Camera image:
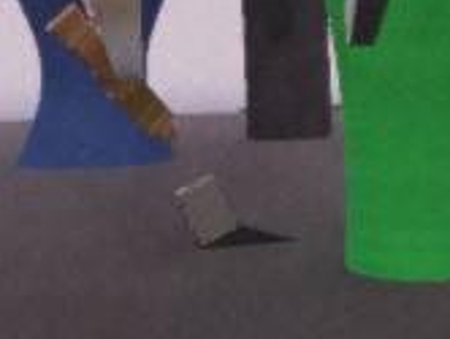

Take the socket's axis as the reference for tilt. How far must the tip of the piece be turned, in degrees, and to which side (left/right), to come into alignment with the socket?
15.0 degrees, left
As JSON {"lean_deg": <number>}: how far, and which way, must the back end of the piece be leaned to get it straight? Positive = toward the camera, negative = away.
{"lean_deg": -22.2}
